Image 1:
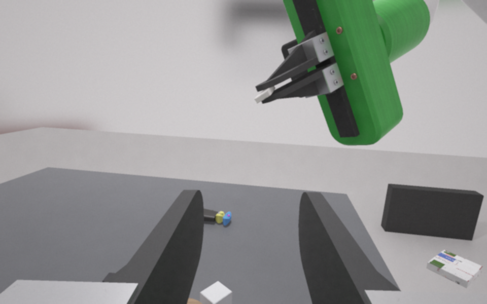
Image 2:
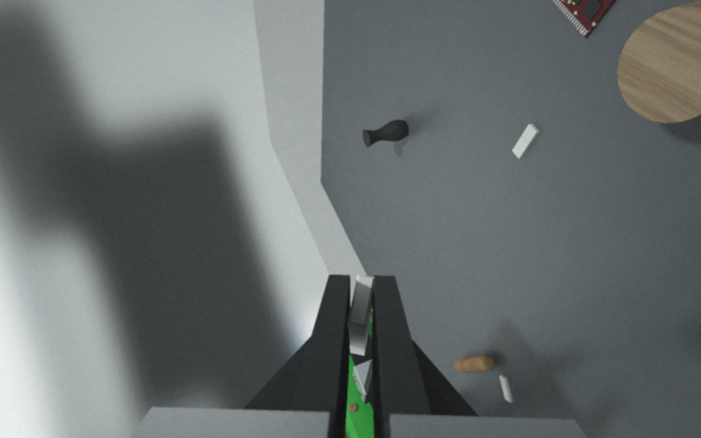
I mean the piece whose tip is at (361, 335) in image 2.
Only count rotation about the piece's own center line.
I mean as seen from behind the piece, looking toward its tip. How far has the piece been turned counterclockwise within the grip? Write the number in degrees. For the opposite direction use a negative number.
-10
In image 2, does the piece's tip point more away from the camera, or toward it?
away
